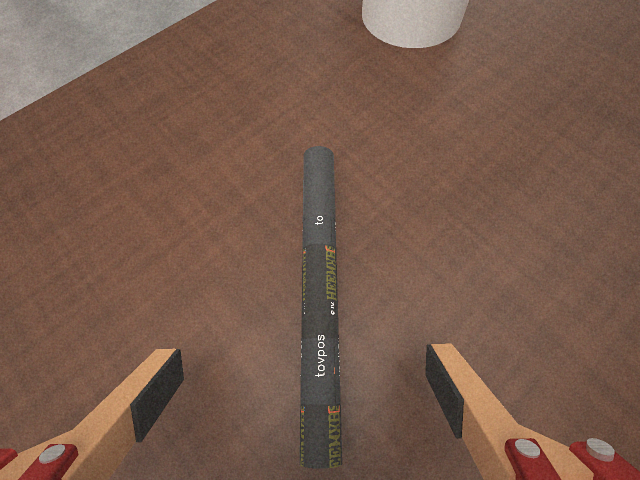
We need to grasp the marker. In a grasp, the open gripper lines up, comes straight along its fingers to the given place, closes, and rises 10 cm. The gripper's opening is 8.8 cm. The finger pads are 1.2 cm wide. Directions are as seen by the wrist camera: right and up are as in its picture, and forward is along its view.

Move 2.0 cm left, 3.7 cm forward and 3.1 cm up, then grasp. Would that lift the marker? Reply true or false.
true
